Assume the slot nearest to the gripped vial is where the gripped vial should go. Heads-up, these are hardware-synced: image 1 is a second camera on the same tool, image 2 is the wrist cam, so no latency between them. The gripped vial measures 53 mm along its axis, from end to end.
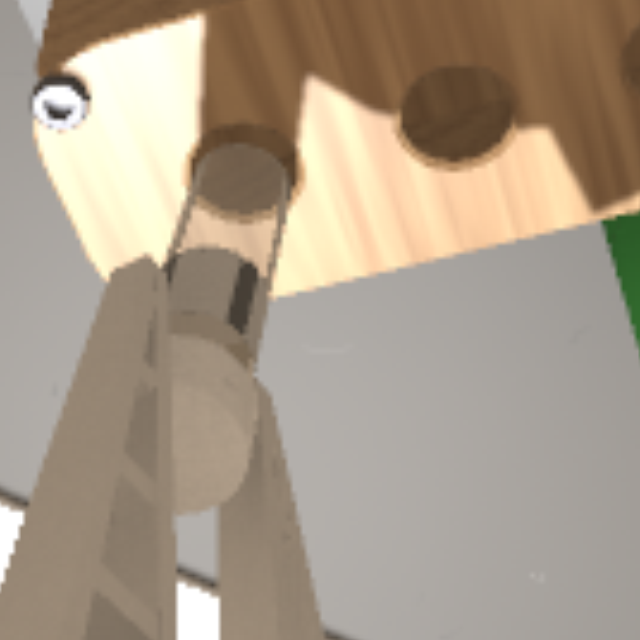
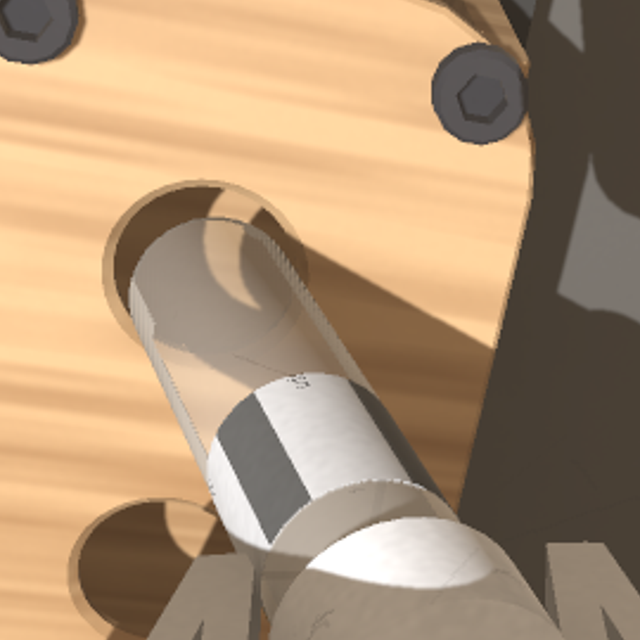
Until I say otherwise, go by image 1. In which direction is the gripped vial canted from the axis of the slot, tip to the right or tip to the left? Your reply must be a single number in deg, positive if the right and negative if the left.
+6.1

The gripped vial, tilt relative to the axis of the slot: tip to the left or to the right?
right

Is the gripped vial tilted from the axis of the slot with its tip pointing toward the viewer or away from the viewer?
away

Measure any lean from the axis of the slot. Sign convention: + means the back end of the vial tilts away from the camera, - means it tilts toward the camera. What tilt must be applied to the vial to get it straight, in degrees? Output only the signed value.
+9.2

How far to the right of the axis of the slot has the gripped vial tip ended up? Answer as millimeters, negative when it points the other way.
-0.2

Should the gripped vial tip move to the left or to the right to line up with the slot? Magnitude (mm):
0.2 mm right

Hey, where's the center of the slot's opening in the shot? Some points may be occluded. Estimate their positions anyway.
(244, 174)

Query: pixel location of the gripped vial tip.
(242, 185)

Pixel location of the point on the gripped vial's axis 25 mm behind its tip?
(213, 292)

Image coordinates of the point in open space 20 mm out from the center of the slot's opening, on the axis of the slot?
(241, 281)

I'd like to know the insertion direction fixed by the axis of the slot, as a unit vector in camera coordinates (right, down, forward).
[0.05, -0.61, 0.79]

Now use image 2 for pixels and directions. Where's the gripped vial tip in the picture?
(209, 290)

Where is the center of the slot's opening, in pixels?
(206, 277)

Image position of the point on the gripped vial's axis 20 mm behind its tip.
(280, 419)

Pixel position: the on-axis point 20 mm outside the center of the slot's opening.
(213, 410)

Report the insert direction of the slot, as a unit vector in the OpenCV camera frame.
[-0.19, -0.57, 0.80]

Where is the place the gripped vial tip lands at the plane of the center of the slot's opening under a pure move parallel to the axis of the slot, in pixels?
(209, 276)

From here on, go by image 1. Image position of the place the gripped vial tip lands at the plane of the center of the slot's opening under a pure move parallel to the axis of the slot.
(242, 173)
